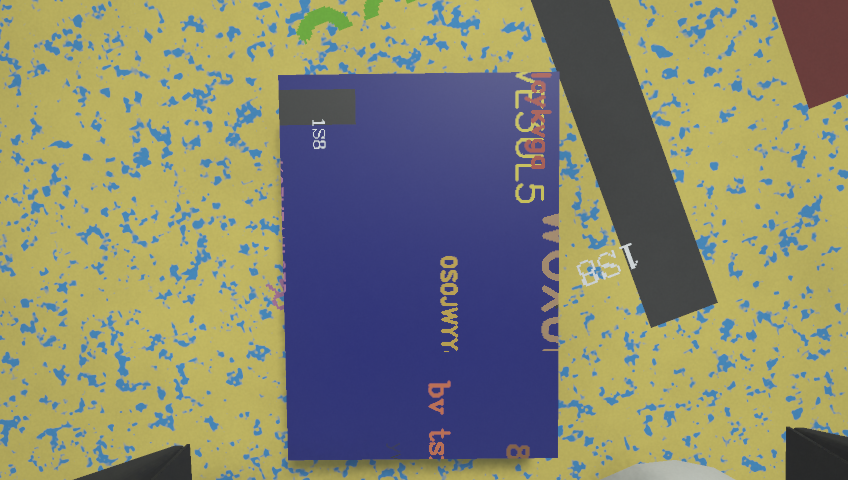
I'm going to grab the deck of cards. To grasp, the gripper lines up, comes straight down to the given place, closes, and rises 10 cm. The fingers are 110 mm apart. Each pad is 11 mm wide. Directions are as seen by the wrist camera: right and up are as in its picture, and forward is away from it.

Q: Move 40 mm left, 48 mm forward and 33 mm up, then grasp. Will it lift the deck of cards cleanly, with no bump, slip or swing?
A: No

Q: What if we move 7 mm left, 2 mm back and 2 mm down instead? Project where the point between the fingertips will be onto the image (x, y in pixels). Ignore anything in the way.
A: (449, 476)

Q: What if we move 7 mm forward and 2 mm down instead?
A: (485, 456)

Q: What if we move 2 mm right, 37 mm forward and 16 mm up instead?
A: (477, 339)

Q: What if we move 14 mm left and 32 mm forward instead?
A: (416, 409)
